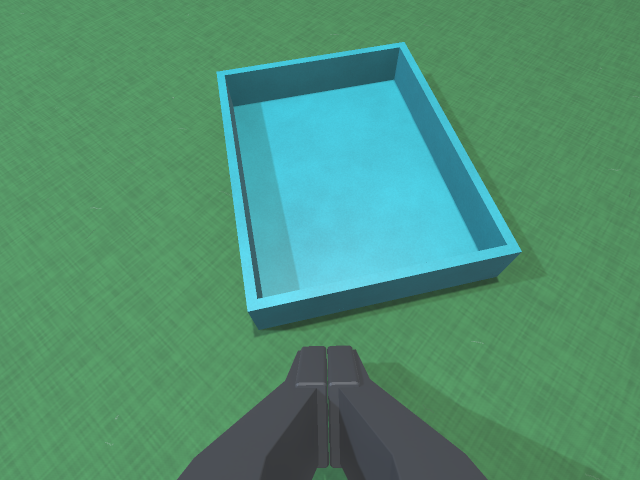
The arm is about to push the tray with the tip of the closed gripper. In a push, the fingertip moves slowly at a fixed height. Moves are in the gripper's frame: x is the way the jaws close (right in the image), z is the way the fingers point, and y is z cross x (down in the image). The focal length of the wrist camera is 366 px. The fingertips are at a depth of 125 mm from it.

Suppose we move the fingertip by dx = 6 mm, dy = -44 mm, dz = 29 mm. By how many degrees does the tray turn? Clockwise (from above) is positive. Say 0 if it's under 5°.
0

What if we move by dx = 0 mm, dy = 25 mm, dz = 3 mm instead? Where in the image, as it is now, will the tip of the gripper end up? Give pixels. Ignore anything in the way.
(327, 445)
